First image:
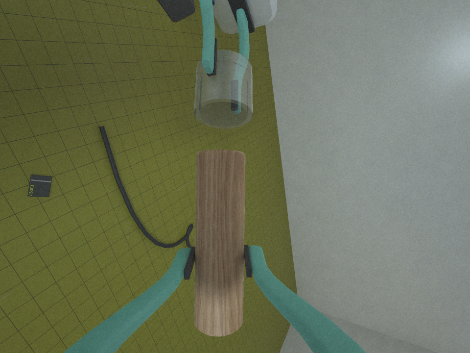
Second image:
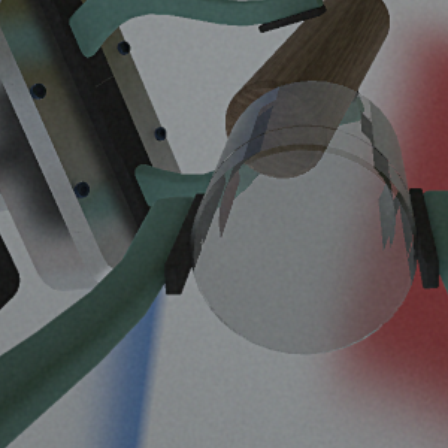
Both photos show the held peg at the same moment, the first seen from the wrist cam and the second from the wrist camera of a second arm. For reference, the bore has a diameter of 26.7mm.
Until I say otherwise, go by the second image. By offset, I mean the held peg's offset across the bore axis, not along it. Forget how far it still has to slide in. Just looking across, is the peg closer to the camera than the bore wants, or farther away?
farther away
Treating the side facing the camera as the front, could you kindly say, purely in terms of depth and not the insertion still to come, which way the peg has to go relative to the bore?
Toward the front
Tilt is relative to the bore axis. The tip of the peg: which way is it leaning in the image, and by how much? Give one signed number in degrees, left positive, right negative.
12°
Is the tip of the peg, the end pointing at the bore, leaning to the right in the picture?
No
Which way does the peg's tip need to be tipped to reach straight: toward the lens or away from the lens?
Toward the lens, by 8°.
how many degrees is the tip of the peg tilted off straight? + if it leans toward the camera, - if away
-8°
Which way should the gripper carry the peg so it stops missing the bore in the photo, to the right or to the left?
It should carry it to the right.
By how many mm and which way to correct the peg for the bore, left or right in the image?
9 mm right
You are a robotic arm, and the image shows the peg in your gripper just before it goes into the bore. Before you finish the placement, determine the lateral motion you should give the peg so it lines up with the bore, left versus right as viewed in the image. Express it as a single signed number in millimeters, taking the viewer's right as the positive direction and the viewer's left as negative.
+9 mm
